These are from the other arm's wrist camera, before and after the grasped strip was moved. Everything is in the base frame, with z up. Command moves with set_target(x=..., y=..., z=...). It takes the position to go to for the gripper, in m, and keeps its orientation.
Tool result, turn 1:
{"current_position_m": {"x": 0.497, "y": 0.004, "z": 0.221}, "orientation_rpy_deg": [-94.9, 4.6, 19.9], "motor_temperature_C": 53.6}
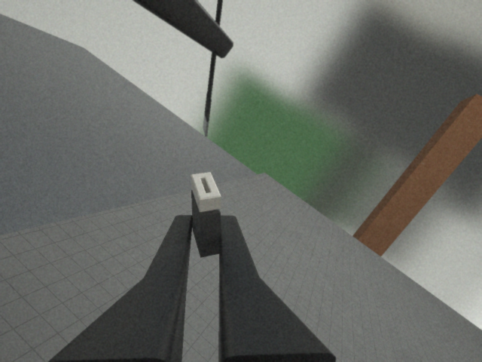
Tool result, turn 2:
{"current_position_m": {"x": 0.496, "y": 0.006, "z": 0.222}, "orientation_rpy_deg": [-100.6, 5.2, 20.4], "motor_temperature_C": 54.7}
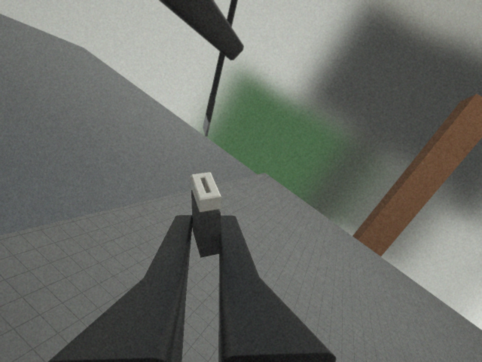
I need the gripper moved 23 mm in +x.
set_target(x=0.519, y=0.006, z=0.222)

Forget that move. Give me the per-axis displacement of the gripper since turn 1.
{"x": -0.001, "y": 0.002, "z": 0.001}
